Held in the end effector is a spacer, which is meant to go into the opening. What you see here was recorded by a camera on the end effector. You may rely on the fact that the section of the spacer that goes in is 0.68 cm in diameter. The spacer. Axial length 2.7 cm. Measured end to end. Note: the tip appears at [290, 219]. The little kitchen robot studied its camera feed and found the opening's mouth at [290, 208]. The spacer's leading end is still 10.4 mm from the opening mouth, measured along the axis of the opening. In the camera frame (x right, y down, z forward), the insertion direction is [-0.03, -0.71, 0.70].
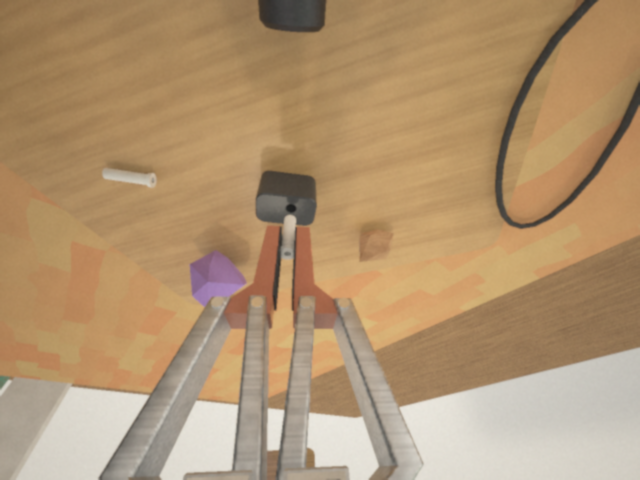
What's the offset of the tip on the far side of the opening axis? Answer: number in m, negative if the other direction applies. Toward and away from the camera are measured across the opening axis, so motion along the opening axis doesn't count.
0.000
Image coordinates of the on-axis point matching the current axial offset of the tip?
[290, 219]
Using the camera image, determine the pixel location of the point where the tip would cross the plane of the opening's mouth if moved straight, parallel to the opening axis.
[290, 208]
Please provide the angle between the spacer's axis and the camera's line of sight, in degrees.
41.1°
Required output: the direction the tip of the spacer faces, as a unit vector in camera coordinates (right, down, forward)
[-0.03, -0.71, 0.70]
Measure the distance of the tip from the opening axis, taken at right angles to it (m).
0.000 m
